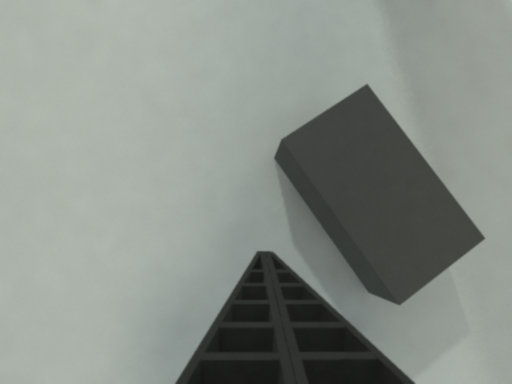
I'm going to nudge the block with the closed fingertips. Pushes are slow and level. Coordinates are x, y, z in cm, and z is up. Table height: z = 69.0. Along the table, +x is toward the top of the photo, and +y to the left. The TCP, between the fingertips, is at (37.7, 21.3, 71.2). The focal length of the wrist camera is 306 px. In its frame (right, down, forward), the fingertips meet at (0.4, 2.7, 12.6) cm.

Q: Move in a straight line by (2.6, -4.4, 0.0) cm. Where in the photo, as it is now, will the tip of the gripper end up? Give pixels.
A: (365, 195)

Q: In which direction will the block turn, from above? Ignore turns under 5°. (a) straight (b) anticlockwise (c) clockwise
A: a
